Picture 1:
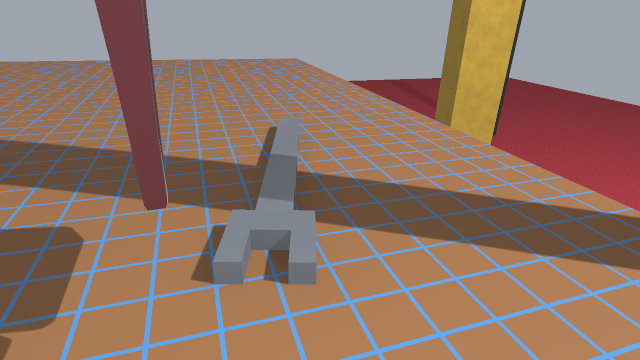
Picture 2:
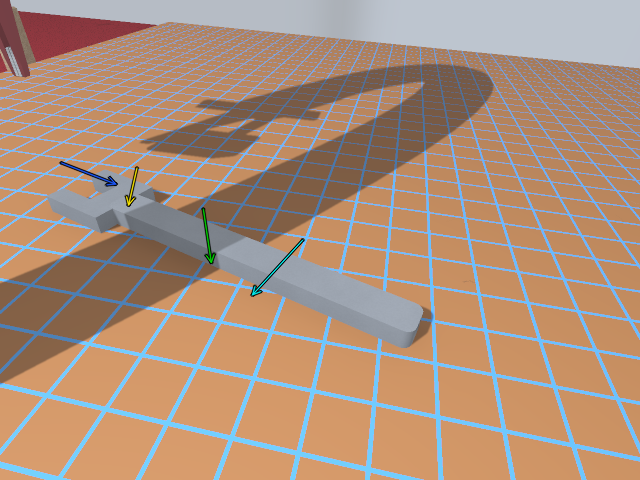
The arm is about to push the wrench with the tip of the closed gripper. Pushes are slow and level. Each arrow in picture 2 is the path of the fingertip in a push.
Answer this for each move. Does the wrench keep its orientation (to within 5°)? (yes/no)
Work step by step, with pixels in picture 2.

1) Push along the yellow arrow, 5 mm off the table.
Center of mass: (203, 240)
Path: (137, 167) to (128, 204)
Looking along the push, its line passes 46 mm right of the center of mass.
Pushing on the right turns it counterclockwise.
Answer: no
